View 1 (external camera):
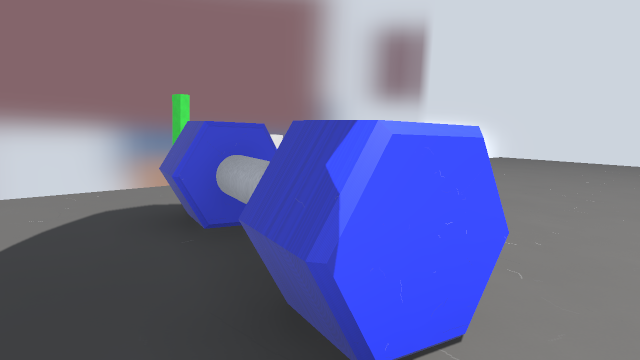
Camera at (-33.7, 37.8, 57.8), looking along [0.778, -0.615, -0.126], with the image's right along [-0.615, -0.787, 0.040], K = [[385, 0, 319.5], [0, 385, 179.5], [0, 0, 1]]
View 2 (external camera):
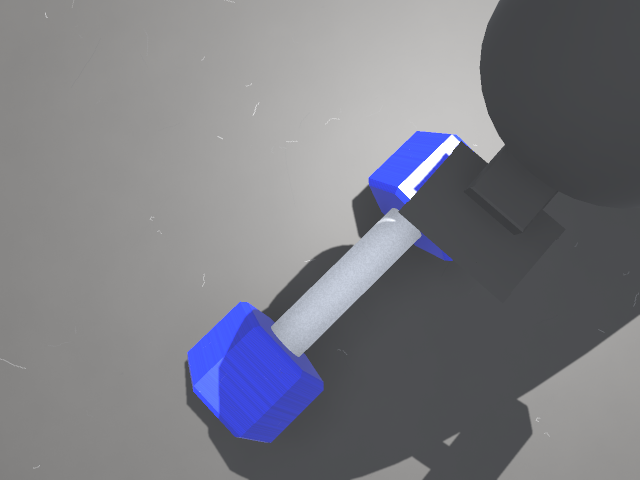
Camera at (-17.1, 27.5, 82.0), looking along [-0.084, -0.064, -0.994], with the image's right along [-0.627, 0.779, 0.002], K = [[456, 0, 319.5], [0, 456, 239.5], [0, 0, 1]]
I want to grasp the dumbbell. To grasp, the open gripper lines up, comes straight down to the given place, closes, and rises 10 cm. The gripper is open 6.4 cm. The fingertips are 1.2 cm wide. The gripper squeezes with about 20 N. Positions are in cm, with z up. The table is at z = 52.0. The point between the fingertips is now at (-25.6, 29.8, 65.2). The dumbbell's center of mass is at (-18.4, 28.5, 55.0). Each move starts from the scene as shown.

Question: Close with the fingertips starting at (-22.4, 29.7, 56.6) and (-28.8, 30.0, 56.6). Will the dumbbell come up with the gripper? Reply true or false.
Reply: false

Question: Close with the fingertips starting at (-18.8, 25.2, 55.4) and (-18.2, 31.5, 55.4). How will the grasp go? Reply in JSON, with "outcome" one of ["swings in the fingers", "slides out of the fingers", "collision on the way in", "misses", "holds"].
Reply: {"outcome": "slides out of the fingers"}
